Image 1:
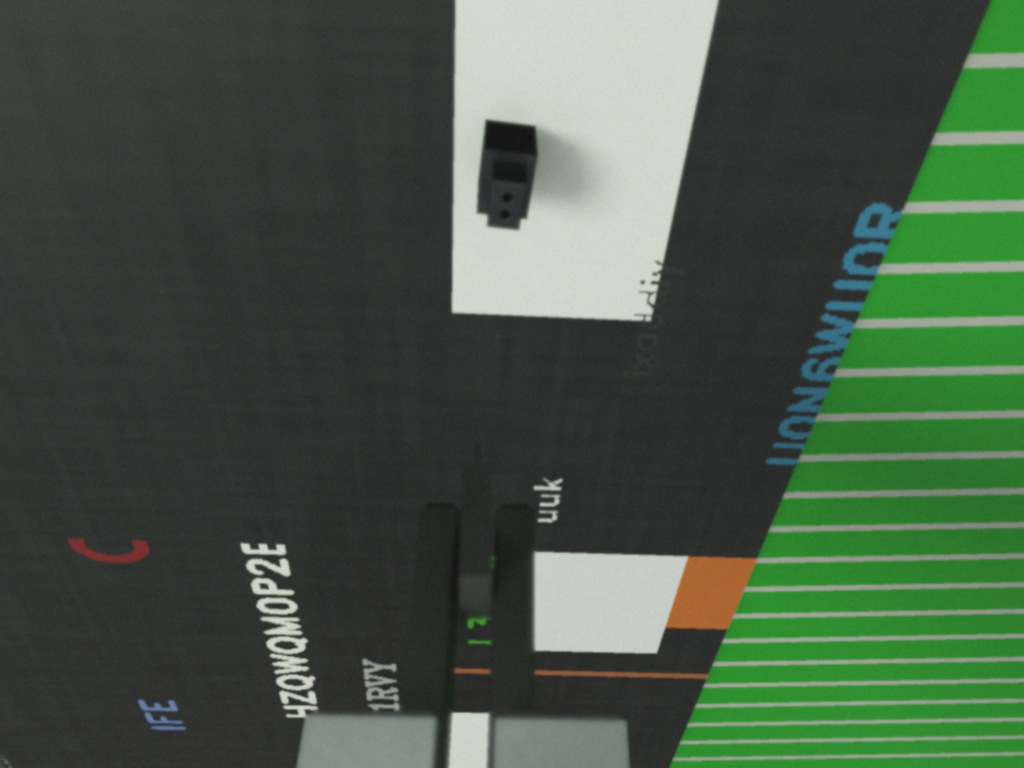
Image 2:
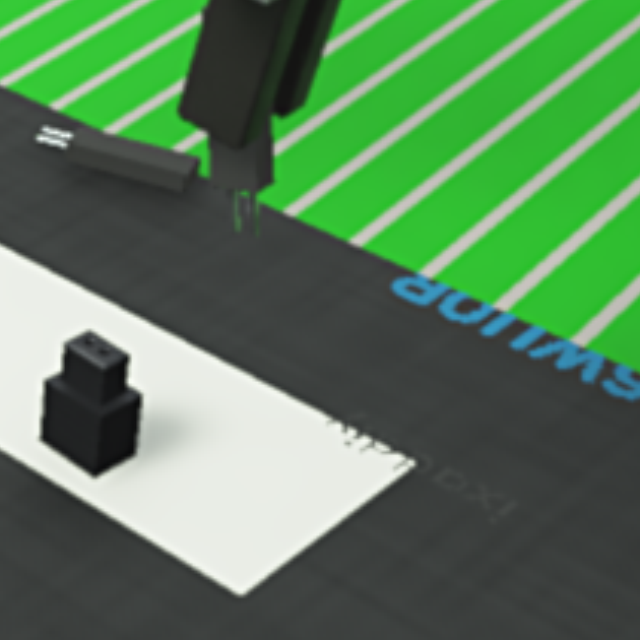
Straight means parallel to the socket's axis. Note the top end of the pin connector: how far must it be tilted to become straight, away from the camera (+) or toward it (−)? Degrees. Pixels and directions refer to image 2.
-8°
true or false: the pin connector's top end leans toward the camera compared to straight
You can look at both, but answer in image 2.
false
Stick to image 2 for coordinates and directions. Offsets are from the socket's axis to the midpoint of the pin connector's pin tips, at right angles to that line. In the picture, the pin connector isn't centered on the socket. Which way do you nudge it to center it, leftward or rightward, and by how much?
Leftward, 20.4 mm
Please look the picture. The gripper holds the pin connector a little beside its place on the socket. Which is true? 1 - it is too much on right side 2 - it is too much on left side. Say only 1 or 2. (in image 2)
1
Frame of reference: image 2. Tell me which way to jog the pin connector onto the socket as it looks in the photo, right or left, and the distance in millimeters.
Left, 20.4 millimeters
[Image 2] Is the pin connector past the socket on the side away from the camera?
No
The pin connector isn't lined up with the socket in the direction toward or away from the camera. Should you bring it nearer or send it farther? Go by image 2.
Farther
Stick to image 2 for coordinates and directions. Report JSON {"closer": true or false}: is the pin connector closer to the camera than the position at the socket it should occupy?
{"closer": true}
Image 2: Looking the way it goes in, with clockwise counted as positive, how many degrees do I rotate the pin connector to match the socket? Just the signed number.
+8
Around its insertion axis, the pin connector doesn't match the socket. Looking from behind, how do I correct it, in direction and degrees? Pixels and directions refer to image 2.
Clockwise by 8°
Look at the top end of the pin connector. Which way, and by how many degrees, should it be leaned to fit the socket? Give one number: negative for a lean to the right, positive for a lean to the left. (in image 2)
-9°
